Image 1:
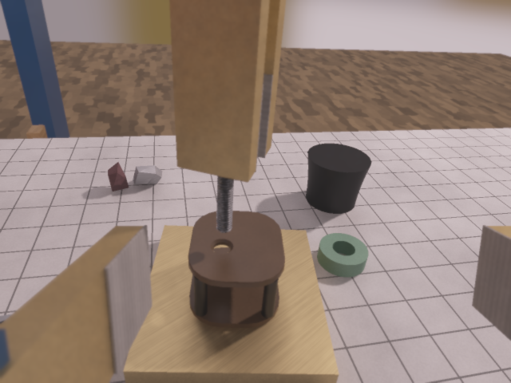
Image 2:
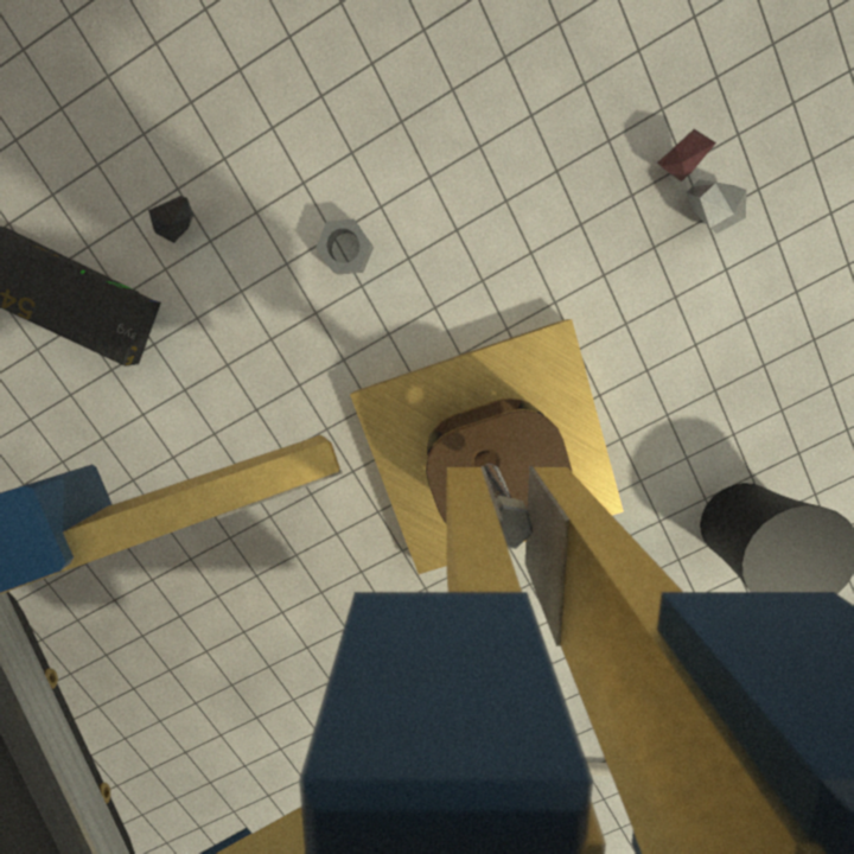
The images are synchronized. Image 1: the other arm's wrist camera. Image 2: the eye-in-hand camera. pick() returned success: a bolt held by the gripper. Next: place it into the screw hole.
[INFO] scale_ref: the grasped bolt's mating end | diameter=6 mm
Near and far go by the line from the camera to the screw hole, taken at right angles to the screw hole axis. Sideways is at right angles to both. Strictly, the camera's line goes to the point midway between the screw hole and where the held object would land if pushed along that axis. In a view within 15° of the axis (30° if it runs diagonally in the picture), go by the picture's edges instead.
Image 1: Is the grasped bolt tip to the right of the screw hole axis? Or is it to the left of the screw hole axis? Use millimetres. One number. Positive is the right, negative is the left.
0.6

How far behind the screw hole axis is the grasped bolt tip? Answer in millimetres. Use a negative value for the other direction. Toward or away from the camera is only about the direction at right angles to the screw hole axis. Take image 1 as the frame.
-0.2

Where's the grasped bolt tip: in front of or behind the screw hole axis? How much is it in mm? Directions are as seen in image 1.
in front, 0.2 mm

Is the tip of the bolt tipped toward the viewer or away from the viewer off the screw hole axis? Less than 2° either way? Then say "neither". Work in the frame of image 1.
neither

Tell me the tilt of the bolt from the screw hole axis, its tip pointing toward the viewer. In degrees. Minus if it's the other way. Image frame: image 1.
0.0
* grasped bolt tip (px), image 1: [224, 228]
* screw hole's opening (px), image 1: [221, 246]
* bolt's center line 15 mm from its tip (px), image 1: [225, 195]
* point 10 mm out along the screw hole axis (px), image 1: [222, 225]
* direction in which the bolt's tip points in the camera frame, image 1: [-0.07, 0.84, 0.53]
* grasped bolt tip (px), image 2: [489, 472]
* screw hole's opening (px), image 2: [485, 461]
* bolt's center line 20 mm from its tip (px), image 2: [498, 498]
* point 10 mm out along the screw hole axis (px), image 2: [489, 472]
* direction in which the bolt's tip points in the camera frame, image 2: [0.00, -0.22, 0.98]
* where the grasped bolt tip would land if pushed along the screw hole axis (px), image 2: [485, 463]
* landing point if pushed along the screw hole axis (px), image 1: [223, 246]

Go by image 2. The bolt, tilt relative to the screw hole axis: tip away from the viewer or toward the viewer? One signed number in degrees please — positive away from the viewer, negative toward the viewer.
0.0
